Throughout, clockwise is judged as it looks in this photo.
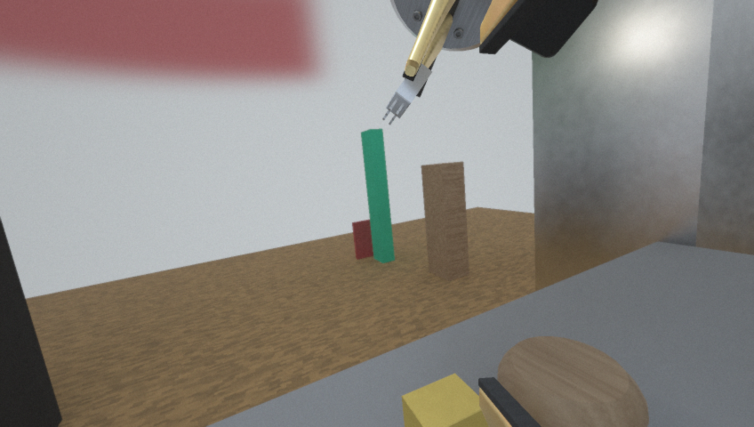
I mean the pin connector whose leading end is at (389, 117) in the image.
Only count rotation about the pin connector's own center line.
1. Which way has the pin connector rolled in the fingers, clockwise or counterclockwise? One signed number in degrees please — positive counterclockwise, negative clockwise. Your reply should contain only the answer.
-11.2
